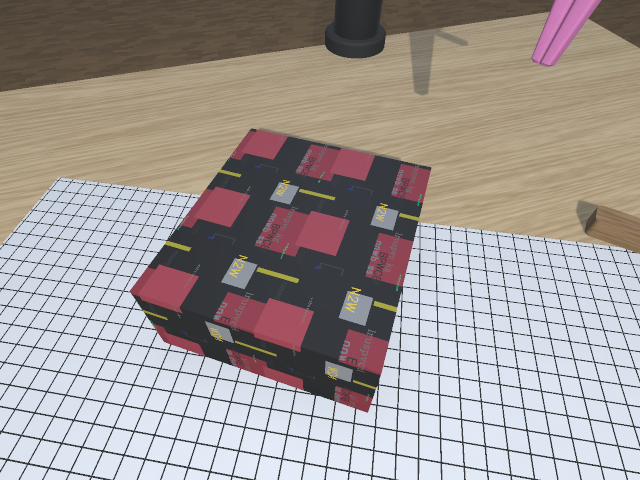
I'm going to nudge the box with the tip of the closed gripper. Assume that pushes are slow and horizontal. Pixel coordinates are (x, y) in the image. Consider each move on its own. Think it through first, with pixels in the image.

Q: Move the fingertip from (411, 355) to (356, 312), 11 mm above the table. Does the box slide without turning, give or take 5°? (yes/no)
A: Center of mass: (301, 252)
The line of the push goes through the center of mass.
That leaves almost no lever to turn it.
Answer: yes

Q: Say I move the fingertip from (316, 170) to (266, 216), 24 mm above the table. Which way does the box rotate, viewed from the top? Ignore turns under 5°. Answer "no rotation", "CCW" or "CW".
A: Center of mass: (301, 252)
Looking along the push, its line passes 54 mm right of the center of mass.
Pushing on the right turns it counterclockwise.
Answer: CCW

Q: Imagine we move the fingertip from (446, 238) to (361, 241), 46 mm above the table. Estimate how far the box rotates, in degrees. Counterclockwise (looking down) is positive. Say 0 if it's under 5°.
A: Center of mass: (301, 252)
The line of the push goes through the center of mass.
That leaves almost no lever to turn it.
Answer: 0
